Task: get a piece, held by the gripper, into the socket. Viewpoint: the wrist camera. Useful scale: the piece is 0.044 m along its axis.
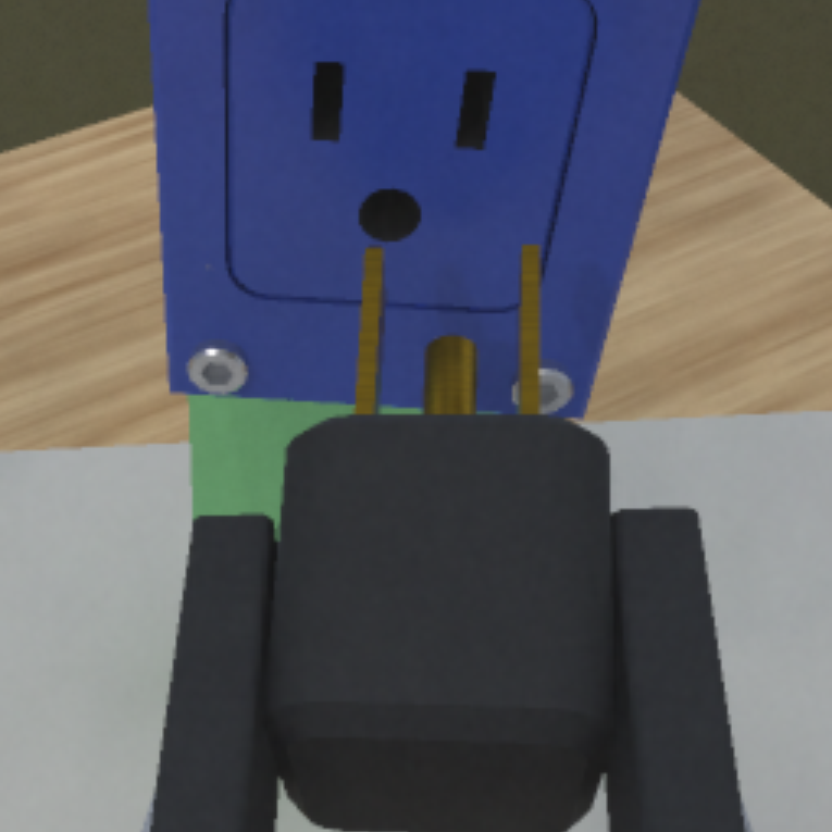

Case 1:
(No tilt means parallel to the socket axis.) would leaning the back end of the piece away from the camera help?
no
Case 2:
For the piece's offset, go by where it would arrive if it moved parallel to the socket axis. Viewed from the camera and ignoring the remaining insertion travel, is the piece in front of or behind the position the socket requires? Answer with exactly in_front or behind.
behind
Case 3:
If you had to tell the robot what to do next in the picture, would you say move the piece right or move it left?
I'd say move it left.
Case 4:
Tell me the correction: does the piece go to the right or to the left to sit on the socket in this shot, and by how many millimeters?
To the left, 5.1 millimeters
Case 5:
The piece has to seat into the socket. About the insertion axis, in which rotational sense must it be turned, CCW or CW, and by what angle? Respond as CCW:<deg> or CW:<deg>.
CW:7
